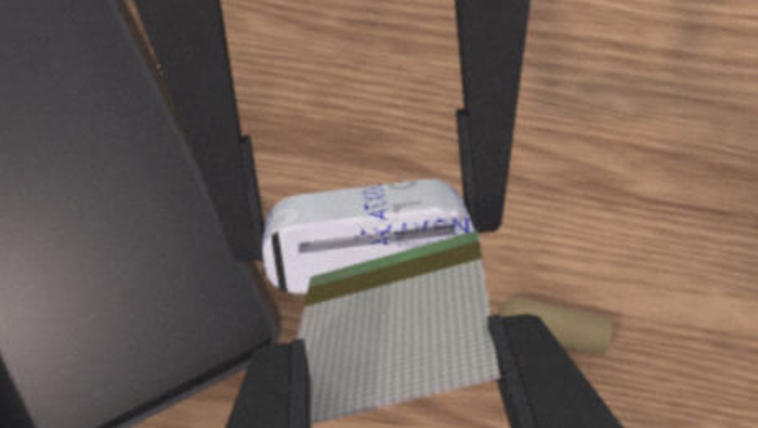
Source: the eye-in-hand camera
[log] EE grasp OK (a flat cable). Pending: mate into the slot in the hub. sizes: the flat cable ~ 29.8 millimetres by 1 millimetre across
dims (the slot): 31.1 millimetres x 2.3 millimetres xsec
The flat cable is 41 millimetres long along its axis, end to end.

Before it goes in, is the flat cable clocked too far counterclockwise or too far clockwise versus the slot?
counterclockwise
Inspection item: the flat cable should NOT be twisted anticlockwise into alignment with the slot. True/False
True
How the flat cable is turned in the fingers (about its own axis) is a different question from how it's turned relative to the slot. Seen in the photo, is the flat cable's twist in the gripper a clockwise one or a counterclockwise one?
It's a counterclockwise twist.
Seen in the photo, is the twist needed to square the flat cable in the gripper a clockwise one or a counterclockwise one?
It's a clockwise twist.
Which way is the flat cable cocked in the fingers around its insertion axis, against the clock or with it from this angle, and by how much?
Against the clock, 12.3°
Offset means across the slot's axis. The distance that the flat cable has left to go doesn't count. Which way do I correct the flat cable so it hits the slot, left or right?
left
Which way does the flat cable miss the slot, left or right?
right
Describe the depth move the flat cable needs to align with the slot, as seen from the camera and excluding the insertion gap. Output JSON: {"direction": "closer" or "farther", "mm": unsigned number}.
{"direction": "farther", "mm": 8.3}
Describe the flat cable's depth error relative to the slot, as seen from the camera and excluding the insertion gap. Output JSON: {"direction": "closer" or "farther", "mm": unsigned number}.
{"direction": "closer", "mm": 8.3}
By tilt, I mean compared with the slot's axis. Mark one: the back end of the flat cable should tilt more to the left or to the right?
right
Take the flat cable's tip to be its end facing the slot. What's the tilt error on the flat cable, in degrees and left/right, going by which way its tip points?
5.8° right
